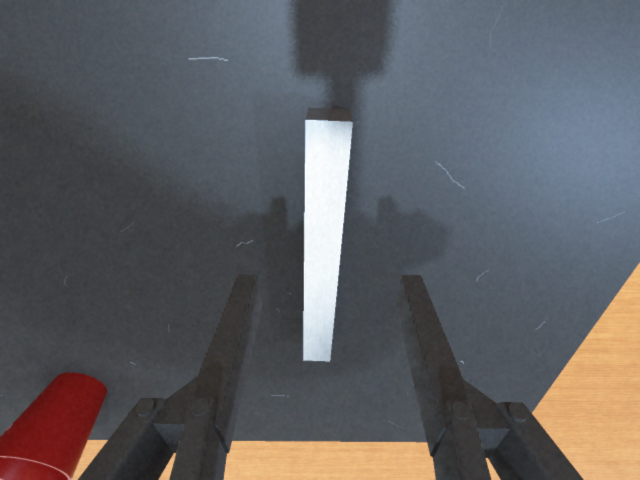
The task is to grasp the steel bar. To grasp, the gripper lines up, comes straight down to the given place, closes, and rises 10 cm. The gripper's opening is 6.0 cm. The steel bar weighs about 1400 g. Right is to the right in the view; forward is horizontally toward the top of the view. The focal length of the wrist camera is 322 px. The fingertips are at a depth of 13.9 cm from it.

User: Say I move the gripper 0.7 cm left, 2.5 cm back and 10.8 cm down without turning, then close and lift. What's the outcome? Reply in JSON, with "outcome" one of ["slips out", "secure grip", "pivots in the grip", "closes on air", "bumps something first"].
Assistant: {"outcome": "pivots in the grip"}

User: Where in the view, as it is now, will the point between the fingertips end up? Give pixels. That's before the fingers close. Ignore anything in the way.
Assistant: (319, 211)

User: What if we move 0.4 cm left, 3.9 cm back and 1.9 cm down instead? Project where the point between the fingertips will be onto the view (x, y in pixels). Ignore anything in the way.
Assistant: (320, 315)

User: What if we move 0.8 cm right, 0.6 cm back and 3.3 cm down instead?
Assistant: (344, 254)

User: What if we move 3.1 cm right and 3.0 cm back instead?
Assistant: (390, 336)

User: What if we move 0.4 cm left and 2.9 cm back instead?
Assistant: (320, 332)
